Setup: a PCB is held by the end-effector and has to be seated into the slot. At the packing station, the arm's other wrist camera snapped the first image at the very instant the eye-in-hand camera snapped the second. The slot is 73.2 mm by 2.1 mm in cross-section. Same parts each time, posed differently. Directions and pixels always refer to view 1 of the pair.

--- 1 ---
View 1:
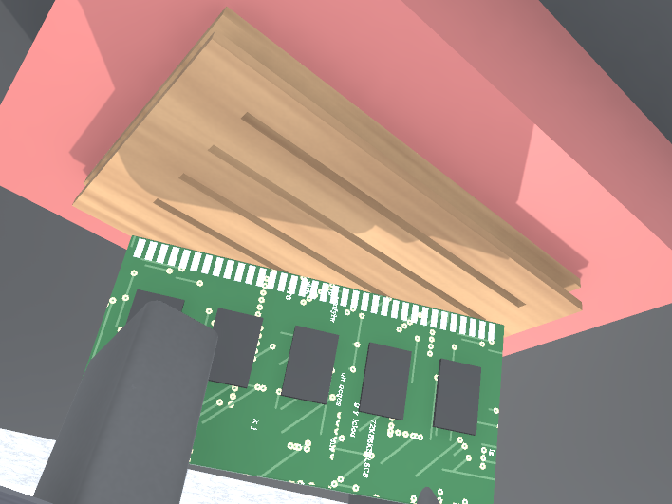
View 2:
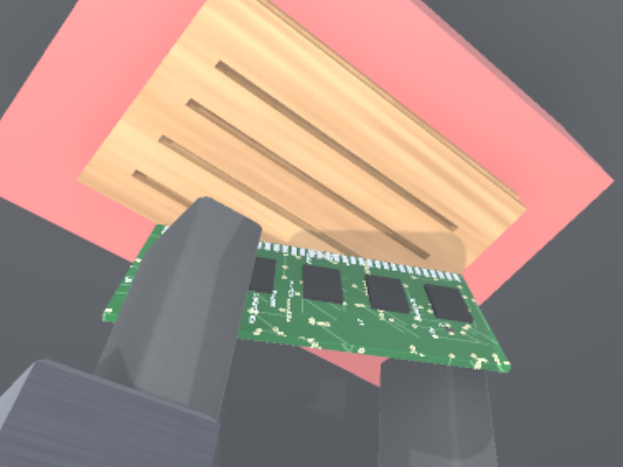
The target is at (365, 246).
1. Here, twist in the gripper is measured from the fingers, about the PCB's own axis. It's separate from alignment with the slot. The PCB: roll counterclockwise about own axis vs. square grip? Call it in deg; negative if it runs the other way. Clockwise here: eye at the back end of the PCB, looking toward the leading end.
+24
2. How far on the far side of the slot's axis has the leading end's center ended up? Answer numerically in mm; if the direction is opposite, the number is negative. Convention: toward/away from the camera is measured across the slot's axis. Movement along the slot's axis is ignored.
-1.9
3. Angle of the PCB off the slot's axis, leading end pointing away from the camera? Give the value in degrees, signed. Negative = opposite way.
-10
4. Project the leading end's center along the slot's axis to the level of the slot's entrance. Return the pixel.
(337, 235)

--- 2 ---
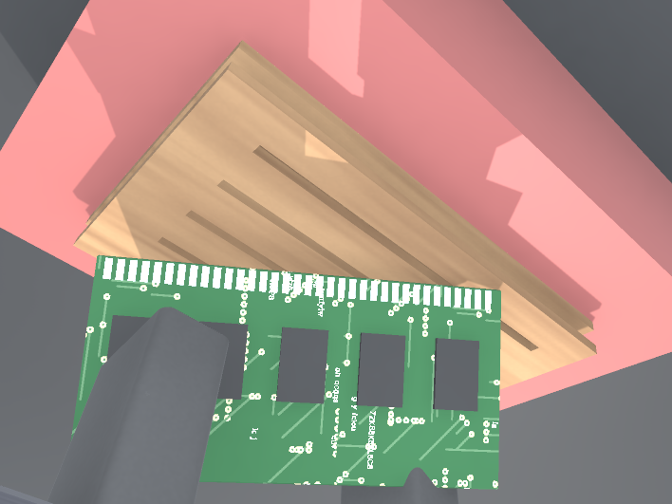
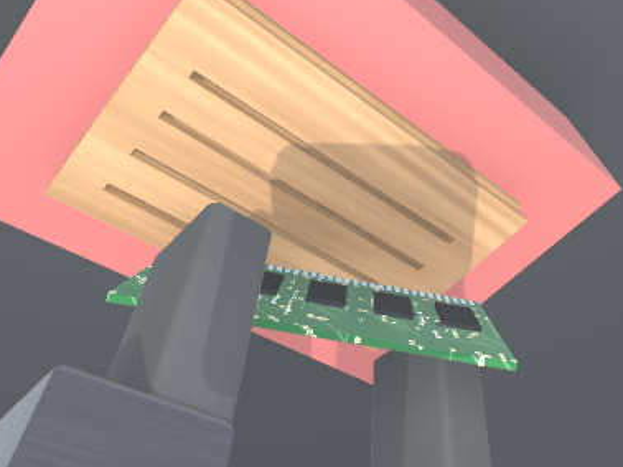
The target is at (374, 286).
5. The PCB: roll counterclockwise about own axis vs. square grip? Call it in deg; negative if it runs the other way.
+24
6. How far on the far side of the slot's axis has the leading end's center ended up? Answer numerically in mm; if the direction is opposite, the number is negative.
-8.5
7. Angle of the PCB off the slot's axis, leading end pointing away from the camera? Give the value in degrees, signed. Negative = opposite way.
-29
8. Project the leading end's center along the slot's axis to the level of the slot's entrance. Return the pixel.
(317, 246)
